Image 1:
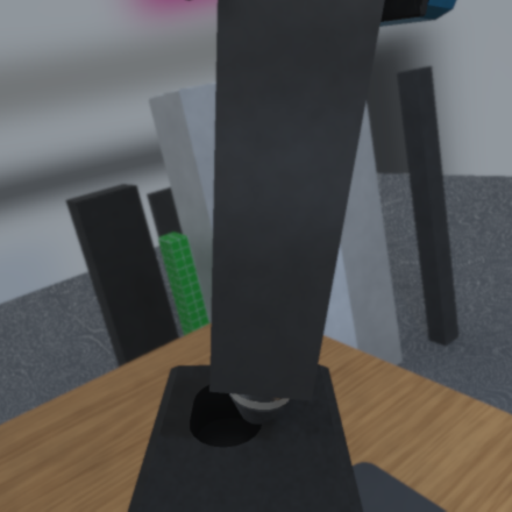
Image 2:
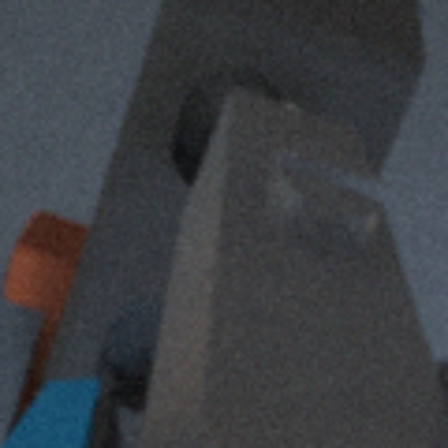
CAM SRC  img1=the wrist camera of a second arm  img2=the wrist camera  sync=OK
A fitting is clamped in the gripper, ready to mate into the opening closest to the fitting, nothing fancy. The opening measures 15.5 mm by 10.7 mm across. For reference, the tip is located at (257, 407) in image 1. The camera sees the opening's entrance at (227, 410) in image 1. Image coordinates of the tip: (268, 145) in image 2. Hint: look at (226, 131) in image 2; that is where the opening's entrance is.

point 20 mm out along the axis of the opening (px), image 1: (223, 289)
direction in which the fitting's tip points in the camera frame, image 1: [-0.08, 0.95, 0.29]
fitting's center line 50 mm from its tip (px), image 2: (276, 393)
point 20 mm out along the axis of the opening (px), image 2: (205, 204)
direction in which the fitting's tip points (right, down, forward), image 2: [0.00, -0.50, 0.86]
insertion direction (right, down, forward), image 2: [0.08, -0.48, 0.87]
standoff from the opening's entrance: 0 mm
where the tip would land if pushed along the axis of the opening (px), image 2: (268, 144)
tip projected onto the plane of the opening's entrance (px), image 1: (257, 409)
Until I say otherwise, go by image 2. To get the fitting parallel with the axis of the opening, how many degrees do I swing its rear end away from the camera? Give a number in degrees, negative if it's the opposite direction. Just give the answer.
-0.1
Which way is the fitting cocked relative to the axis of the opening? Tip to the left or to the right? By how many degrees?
left, 5.1°
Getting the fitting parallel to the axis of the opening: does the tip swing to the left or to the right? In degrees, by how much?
right, 5.1°
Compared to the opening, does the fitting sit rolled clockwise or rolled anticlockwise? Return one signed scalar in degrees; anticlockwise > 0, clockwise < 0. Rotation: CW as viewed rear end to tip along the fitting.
-1.9
